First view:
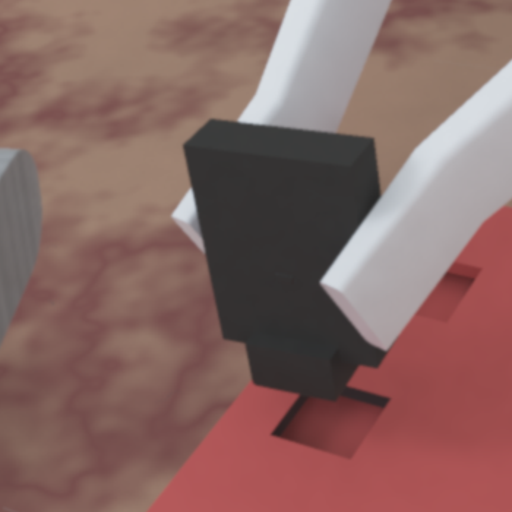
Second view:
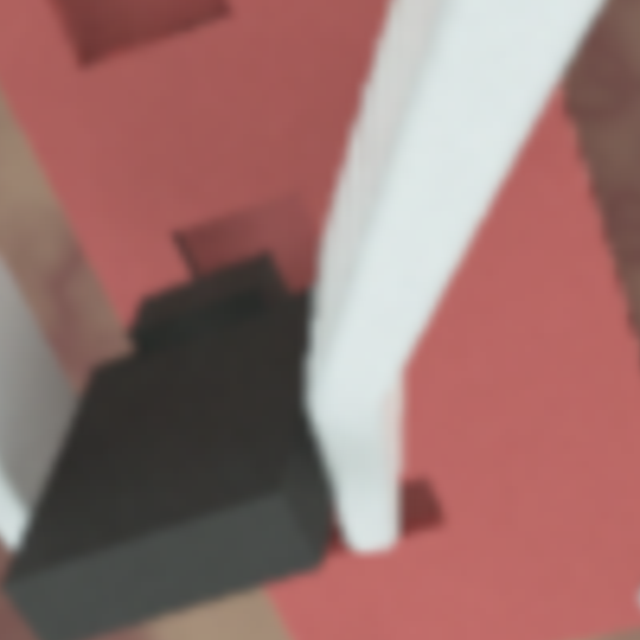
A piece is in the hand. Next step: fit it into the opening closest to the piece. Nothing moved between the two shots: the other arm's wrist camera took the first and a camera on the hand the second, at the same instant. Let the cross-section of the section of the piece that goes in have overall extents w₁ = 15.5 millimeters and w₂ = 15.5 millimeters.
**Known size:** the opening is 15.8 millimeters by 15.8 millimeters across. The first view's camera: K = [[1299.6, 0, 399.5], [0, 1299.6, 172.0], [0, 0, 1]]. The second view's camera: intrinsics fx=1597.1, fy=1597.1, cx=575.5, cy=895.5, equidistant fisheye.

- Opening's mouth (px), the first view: (331, 416)
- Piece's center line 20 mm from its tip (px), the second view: (203, 426)
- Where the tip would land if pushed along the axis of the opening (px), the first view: (321, 415)
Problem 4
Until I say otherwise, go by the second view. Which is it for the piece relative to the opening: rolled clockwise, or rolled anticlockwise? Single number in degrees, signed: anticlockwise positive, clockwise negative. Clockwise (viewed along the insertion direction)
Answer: 3
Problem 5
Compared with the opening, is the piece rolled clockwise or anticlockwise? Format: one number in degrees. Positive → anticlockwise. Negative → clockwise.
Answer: 3
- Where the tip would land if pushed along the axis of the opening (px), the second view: (247, 275)
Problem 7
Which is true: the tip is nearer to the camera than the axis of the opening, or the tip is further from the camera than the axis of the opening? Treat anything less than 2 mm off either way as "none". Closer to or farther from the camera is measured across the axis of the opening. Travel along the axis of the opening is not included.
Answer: none
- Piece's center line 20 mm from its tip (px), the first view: (298, 269)
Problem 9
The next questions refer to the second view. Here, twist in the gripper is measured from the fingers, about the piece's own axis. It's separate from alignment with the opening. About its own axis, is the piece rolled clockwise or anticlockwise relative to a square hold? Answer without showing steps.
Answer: Anticlockwise
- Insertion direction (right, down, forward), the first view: [0.07, 0.83, 0.55]
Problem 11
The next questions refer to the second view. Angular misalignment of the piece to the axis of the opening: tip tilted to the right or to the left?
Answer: Right
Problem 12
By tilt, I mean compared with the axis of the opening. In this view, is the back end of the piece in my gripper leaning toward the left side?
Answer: Yes
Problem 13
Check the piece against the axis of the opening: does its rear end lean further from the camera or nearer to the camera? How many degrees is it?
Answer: 0 degrees
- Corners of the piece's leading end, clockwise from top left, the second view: (147, 294), (269, 249), (324, 359), (206, 399)
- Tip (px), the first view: (314, 366)
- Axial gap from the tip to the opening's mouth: 11 mm
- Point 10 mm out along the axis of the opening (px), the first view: (325, 373)
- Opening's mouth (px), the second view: (259, 268)
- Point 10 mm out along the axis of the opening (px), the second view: (250, 312)
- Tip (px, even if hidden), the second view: (236, 326)
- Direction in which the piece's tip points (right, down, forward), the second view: [0.00, -0.77, 0.64]
